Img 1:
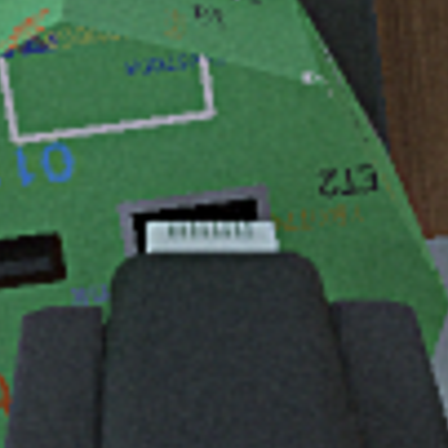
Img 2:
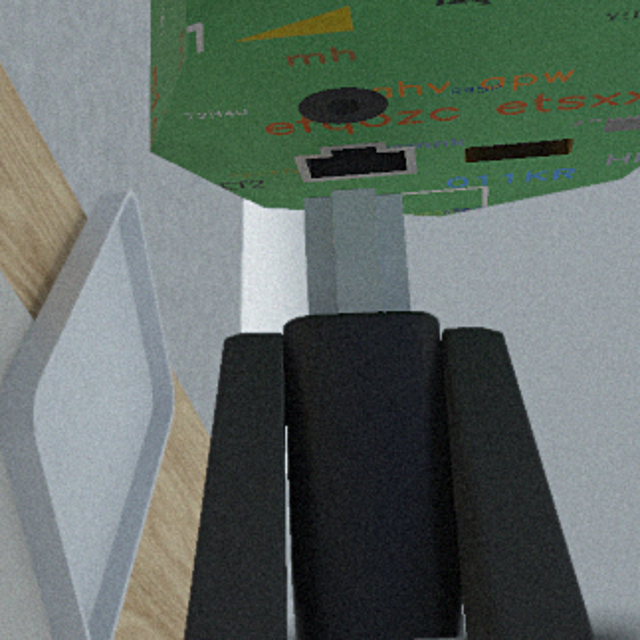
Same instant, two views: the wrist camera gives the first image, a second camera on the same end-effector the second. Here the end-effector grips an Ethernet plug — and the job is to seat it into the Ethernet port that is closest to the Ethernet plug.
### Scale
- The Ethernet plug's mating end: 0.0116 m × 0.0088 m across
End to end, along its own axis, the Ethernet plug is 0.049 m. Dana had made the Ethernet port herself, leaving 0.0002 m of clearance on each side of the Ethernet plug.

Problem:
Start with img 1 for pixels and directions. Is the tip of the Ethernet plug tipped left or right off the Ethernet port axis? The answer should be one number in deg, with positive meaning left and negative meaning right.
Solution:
0.0

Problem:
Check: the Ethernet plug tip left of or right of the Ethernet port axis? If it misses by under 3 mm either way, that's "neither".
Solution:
neither

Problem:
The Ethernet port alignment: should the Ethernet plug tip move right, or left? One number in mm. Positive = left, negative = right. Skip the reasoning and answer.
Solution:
+1

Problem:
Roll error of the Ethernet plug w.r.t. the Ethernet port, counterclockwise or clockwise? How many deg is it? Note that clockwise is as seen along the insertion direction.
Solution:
7.1° clockwise

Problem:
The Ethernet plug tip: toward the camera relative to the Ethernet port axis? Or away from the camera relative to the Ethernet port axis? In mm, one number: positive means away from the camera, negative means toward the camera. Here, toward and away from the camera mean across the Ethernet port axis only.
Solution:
0
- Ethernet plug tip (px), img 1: (209, 254)
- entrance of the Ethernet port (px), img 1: (198, 238)
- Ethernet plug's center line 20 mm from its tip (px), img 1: (218, 350)
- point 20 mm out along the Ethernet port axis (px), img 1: (205, 329)
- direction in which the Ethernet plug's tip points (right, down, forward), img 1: [0.02, -0.28, 0.96]
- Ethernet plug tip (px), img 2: (351, 203)
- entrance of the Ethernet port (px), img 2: (356, 164)
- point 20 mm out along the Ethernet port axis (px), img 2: (367, 326)
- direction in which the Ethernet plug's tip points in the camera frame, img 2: [-0.04, -0.93, 0.36]
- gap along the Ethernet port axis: 5 mm
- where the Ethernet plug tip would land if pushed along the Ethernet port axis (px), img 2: (349, 166)
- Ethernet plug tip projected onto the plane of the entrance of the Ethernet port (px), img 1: (207, 234)
